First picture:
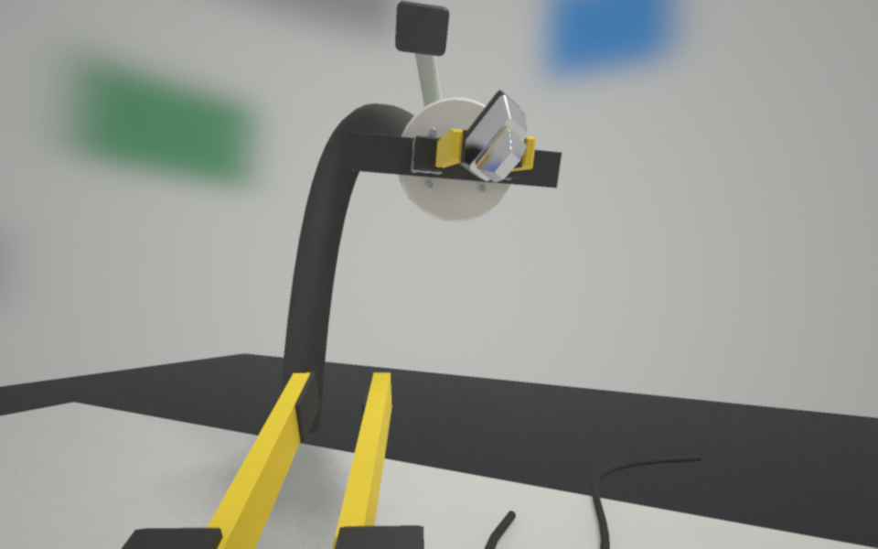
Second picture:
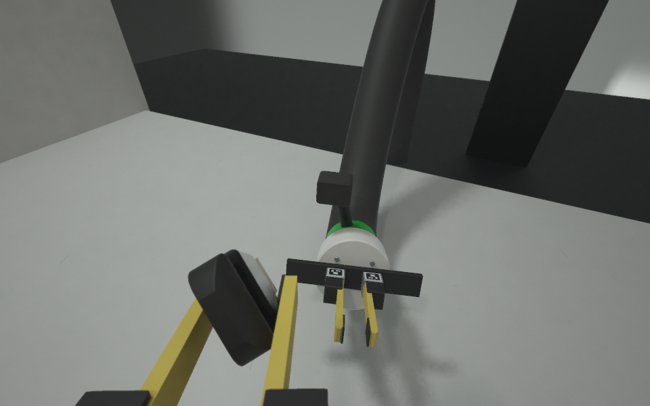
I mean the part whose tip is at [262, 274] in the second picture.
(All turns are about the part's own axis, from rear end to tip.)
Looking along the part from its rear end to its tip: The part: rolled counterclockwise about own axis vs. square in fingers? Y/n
yes
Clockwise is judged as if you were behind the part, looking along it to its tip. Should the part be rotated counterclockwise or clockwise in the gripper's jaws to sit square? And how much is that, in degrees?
clockwise, 31°
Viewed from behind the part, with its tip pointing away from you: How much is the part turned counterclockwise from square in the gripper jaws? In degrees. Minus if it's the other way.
31
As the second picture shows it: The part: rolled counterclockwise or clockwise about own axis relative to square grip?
counterclockwise
